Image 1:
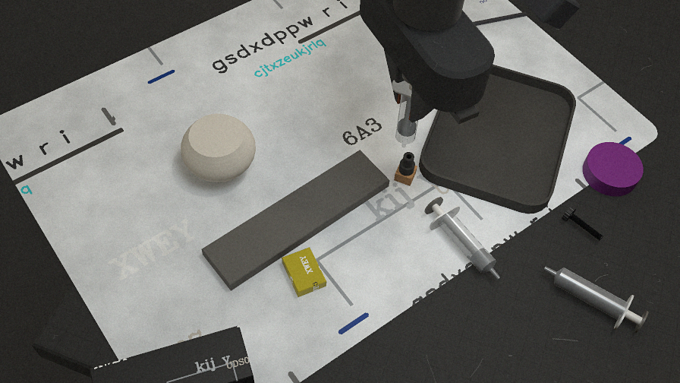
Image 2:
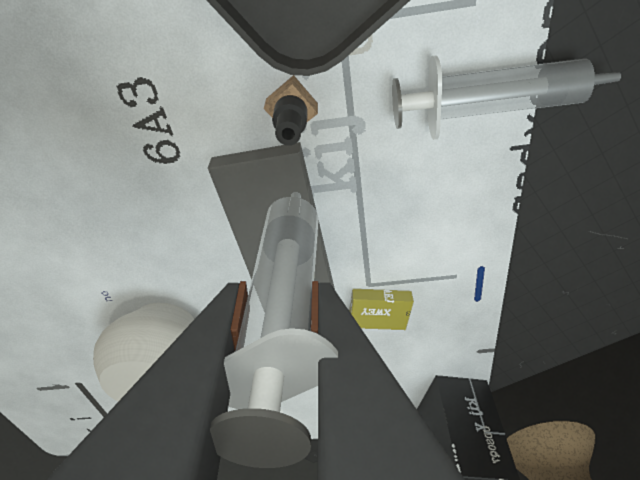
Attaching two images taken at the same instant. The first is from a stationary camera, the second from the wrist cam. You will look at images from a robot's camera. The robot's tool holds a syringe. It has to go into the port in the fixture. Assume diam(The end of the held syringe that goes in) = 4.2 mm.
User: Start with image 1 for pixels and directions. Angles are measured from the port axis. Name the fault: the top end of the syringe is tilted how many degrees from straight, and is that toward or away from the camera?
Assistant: 2 degrees away from the camera
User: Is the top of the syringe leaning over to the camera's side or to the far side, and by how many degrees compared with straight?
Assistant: To the far side, 2 degrees.
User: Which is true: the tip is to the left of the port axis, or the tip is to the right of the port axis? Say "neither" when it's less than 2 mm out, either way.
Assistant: Left
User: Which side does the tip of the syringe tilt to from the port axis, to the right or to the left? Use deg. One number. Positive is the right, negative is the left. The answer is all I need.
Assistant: 1
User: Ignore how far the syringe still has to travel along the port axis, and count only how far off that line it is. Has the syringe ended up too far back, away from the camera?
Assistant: No
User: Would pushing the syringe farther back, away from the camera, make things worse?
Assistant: No
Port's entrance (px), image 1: (408, 156)
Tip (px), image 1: (403, 146)
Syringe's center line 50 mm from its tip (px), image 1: (410, 106)
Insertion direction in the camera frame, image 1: [-0.04, 0.55, 0.83]
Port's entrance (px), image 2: (288, 133)
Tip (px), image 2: (296, 196)
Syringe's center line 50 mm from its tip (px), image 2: (280, 302)
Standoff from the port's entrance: 25.6 mm
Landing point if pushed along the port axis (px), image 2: (298, 159)
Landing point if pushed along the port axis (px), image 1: (400, 163)
